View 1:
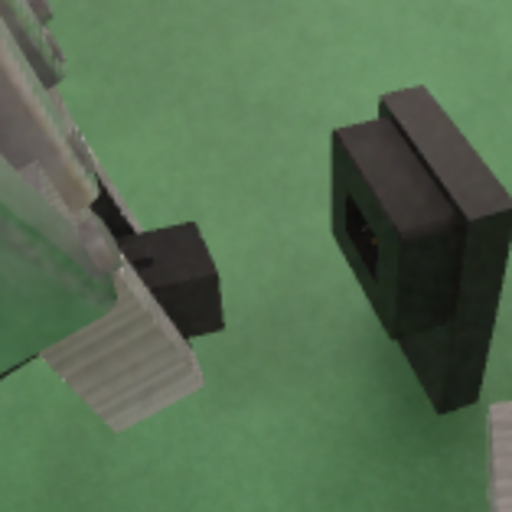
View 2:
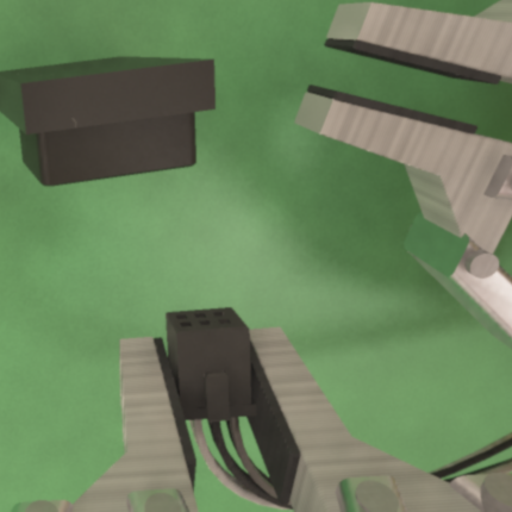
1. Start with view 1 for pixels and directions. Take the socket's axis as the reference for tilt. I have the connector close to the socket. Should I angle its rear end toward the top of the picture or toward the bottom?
Bottom

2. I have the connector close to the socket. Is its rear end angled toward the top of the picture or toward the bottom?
Top

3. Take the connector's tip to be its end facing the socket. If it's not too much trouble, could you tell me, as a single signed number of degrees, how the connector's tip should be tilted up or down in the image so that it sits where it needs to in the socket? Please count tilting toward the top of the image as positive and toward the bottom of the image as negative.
+3°

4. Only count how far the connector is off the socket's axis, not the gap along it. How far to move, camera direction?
17.5 mm away from the camera.

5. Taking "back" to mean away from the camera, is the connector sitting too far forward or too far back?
too far forward

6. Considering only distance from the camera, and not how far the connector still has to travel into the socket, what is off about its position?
It is too close to the camera
